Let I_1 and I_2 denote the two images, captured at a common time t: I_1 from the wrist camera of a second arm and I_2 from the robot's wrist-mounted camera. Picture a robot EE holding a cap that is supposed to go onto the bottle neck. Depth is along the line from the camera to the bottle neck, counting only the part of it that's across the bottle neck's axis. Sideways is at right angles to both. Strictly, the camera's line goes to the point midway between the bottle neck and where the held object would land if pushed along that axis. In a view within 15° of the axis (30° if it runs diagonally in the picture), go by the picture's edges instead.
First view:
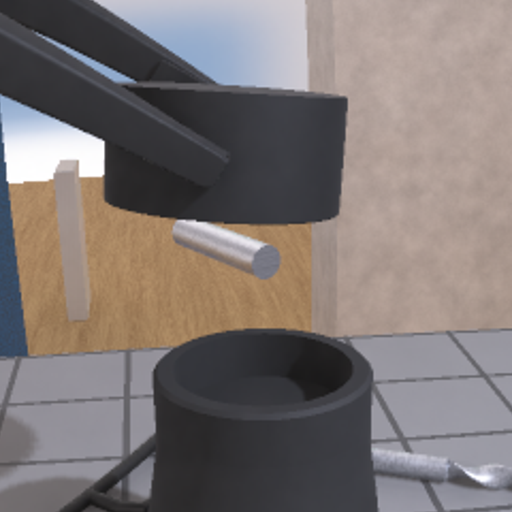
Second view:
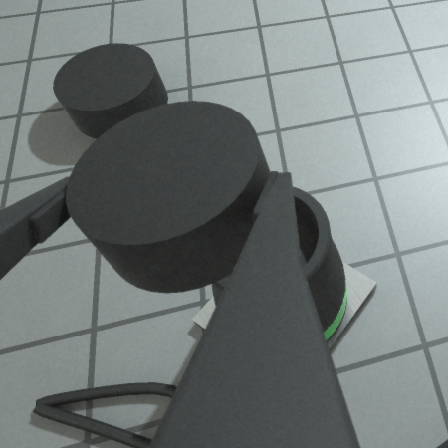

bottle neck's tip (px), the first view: (262, 366)
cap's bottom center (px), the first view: (221, 202)
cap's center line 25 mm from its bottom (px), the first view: (226, 101)
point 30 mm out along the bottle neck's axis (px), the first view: (260, 244)
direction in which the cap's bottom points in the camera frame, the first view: [-0.03, 0.93, 0.37]
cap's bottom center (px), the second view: (195, 216)
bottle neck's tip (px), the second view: (265, 236)
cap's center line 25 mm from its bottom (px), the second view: (169, 171)
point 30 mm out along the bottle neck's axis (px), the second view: (252, 197)
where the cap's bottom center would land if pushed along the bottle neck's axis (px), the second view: (218, 262)
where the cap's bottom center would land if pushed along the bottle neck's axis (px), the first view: (226, 338)

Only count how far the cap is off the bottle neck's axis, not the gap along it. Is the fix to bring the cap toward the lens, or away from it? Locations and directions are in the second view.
Away from the lens, 2 mm.

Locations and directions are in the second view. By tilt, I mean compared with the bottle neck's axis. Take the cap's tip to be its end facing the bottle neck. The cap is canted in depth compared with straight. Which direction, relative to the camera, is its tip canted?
Toward the camera

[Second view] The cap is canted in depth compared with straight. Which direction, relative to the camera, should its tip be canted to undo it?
Away from the camera

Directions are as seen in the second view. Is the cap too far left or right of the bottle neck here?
left

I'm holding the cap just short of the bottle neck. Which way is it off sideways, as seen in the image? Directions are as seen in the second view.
Left.
